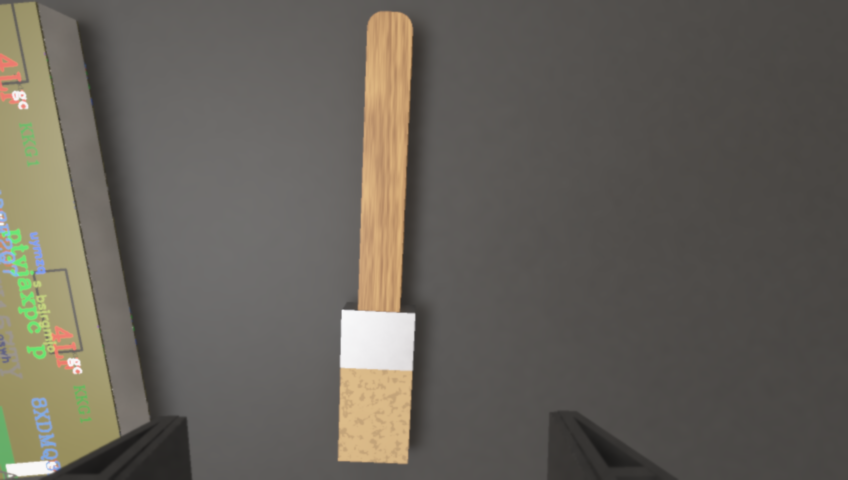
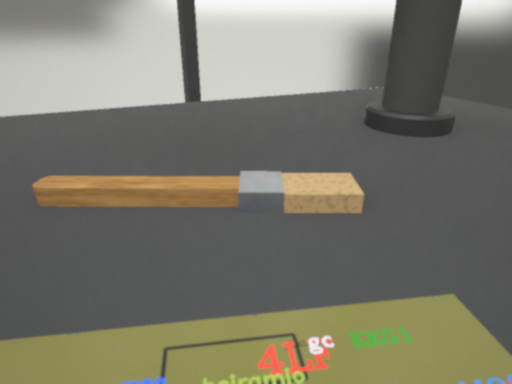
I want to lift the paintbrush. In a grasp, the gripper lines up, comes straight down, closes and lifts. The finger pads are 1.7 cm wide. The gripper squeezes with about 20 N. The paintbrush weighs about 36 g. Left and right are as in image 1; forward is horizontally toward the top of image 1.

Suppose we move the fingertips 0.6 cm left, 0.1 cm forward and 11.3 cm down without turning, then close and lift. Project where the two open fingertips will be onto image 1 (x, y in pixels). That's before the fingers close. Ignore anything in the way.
(307, 297) and (461, 295)

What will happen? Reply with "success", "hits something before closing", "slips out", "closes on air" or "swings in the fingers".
success

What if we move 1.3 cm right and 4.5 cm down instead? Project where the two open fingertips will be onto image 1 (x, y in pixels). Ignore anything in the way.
(315, 360) and (548, 358)

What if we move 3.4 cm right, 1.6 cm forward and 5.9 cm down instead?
(390, 295) and (603, 292)

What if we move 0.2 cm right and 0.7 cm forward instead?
(200, 422) and (559, 418)

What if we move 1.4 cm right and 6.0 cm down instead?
(327, 341) and (536, 339)

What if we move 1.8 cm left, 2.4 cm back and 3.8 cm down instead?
(201, 454) and (443, 451)

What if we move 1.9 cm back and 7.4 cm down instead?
(299, 378) and (487, 376)

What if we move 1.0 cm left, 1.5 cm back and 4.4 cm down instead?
(237, 411) and (469, 408)
